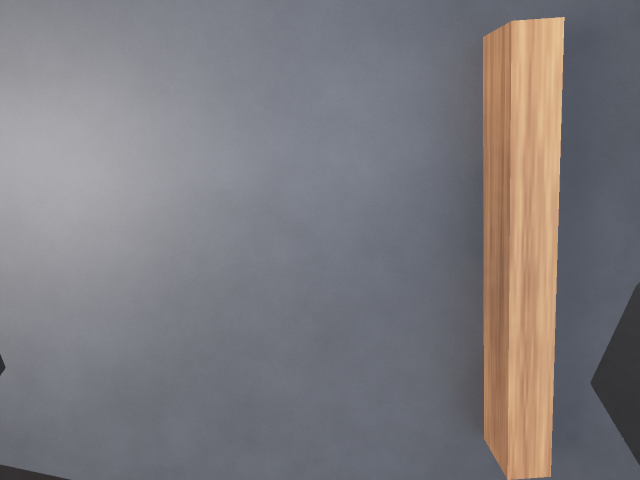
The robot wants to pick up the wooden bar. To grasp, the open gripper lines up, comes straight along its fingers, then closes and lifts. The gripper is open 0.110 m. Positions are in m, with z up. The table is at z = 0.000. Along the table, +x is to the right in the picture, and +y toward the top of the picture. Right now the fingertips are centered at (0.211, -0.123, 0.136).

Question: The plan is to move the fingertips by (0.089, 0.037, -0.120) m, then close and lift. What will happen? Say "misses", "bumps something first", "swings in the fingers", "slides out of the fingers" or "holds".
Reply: holds

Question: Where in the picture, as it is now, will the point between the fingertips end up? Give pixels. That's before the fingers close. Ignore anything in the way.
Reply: (529, 125)

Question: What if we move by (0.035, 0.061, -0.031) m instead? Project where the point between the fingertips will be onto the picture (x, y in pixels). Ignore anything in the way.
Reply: (470, 0)

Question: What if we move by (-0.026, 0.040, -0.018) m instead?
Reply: (172, 99)

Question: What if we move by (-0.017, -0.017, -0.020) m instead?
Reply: (231, 364)

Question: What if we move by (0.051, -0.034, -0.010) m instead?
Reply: (545, 459)

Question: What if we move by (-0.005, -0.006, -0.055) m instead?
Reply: (289, 274)

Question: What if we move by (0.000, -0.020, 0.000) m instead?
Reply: (304, 430)

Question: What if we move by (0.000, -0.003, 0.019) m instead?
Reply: (302, 402)

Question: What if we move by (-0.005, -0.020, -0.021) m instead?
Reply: (285, 374)
